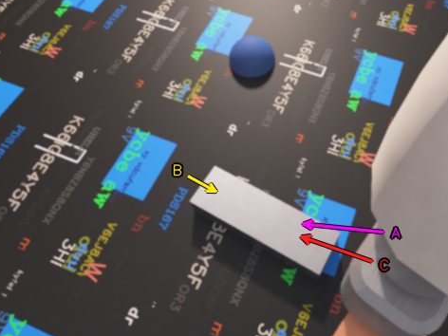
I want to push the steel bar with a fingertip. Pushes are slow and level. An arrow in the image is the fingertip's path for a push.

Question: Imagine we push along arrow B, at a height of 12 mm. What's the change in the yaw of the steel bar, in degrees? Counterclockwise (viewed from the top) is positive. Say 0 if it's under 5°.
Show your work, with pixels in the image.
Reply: The push goes from [188, 176] to [215, 191].
In the image, it goes mostly right.
The center of mass is at [264, 221].
The push's line passes through the center of mass.
Pushing right, through the center of mass, slides it with almost no turn.
Answer: 0
